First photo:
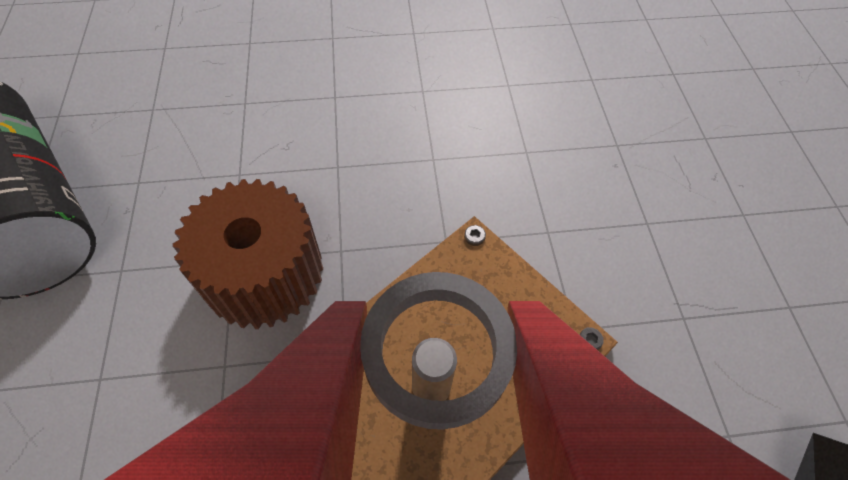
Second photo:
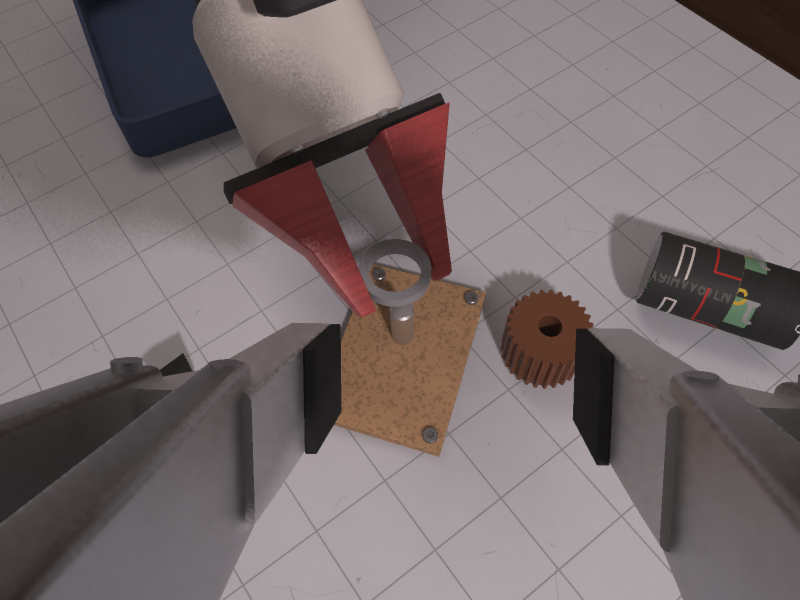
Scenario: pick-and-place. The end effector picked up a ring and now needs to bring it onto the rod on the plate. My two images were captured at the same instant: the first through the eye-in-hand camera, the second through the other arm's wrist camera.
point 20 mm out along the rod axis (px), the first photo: (438, 324)
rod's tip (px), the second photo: (401, 309)
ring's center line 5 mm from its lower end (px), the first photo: (438, 342)
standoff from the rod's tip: 19 mm

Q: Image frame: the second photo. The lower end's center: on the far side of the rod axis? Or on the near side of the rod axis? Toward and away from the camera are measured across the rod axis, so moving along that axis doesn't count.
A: far side

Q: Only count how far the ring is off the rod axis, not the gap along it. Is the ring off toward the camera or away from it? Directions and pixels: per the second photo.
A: away
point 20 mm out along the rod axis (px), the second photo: (400, 282)
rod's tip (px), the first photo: (434, 358)
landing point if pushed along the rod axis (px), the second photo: (396, 300)

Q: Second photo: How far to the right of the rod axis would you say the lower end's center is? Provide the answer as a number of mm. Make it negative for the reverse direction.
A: -2

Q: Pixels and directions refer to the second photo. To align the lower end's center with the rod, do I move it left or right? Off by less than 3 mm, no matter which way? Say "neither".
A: neither
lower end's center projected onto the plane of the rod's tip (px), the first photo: (434, 379)
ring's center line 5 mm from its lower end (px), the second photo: (394, 268)
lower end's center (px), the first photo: (437, 351)
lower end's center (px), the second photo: (395, 276)
